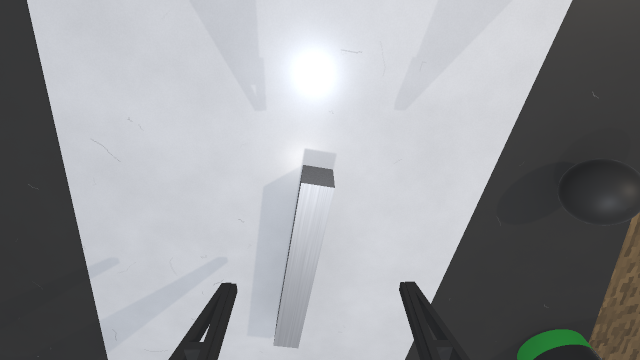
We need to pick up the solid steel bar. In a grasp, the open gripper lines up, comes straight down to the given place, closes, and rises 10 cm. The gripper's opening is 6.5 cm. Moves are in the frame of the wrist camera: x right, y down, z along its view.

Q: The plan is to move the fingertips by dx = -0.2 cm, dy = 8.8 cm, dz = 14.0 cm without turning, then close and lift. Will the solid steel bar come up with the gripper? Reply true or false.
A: false

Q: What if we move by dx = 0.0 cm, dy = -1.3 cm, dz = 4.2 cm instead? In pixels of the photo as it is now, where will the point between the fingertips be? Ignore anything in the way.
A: [318, 235]

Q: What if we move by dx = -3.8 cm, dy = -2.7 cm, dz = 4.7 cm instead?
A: [250, 209]

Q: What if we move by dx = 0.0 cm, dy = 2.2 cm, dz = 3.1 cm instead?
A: [318, 308]
